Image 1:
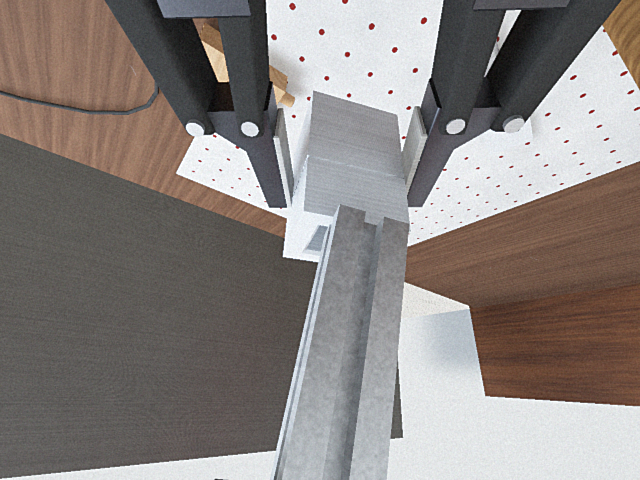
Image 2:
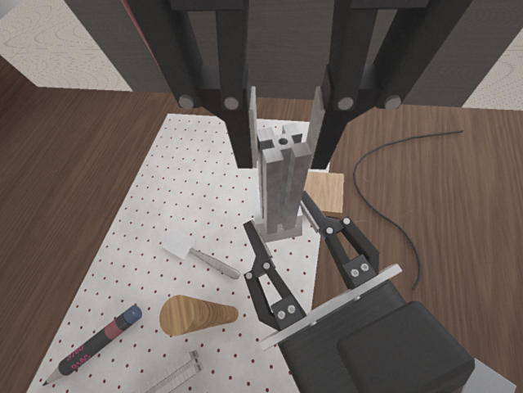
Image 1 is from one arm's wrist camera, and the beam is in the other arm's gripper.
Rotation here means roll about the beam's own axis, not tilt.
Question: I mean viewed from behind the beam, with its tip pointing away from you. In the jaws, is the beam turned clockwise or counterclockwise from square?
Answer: Counterclockwise
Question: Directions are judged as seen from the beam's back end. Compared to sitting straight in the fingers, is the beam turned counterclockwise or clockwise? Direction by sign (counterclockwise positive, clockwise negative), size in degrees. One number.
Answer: 15
